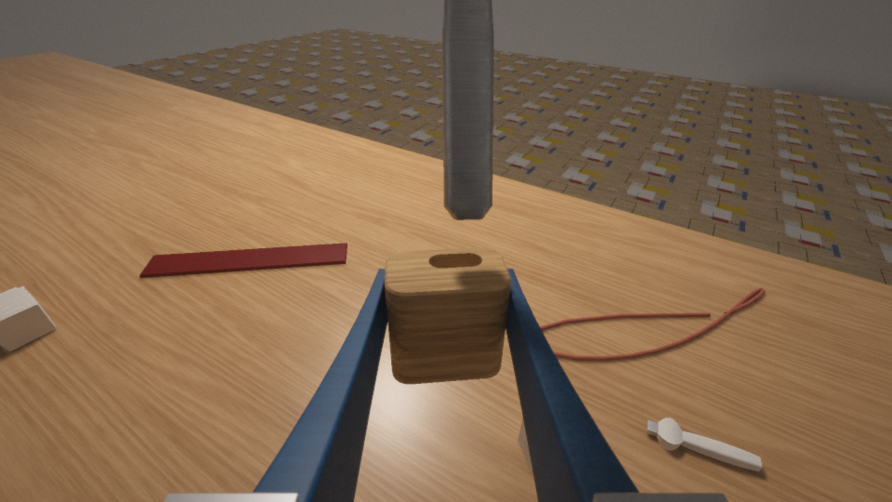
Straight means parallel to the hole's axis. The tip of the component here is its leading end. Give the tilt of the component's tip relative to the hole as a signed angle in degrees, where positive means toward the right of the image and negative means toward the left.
+2°
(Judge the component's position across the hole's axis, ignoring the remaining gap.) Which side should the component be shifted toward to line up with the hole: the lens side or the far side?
the lens side
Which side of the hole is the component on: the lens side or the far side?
the far side
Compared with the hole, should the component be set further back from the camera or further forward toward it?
Further forward
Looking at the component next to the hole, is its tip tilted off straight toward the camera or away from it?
Its tip is tilted off toward the camera.
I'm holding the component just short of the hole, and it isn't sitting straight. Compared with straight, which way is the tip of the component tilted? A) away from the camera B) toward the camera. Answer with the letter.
B
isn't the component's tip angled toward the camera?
yes
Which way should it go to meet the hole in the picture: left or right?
Left
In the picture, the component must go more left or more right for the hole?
More left
